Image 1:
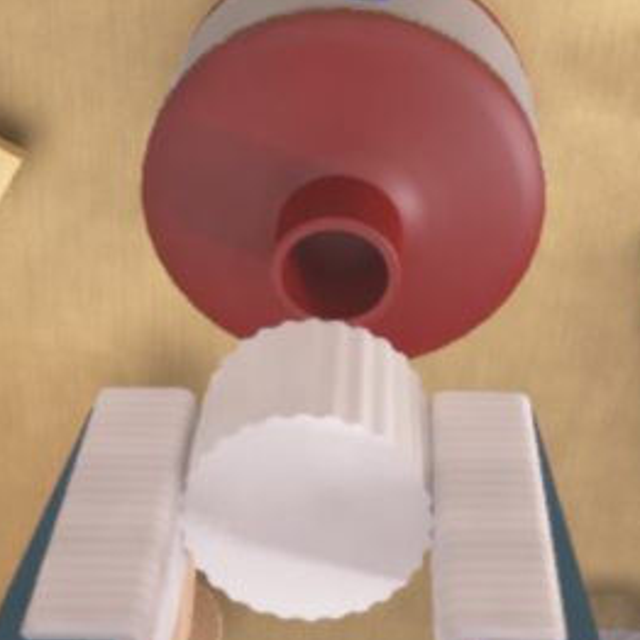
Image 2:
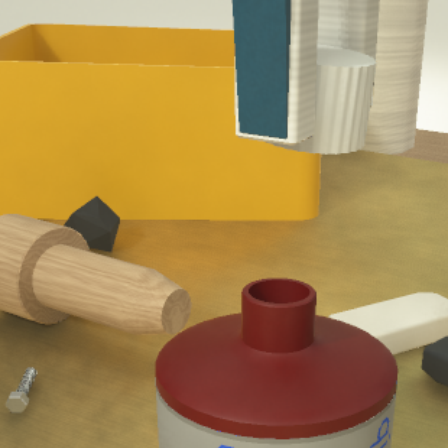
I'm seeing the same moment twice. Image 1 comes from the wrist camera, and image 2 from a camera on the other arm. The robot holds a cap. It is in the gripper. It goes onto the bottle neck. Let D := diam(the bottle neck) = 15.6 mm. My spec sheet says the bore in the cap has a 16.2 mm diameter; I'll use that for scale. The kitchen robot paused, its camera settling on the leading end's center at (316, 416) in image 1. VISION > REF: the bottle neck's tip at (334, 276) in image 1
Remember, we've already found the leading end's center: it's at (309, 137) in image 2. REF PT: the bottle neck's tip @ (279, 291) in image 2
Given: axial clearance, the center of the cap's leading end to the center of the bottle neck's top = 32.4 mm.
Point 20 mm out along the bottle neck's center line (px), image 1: (322, 381)
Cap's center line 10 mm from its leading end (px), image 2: (315, 82)
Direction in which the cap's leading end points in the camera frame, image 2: [-0.12, 0.86, 0.49]
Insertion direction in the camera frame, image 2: [-0.04, 0.90, 0.44]
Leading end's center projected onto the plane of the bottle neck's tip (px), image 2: (303, 296)
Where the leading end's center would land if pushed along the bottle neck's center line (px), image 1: (337, 235)
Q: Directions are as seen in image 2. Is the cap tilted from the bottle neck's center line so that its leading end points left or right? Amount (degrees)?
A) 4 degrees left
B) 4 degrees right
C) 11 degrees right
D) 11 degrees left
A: A
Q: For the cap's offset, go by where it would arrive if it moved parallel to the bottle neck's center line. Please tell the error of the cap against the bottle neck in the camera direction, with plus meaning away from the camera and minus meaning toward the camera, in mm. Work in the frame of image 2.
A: -2.6 mm
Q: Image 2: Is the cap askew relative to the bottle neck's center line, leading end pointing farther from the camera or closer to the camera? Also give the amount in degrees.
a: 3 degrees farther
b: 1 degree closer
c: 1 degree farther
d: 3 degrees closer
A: a
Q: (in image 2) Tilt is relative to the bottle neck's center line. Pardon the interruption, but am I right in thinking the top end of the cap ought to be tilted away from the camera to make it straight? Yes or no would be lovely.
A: Yes
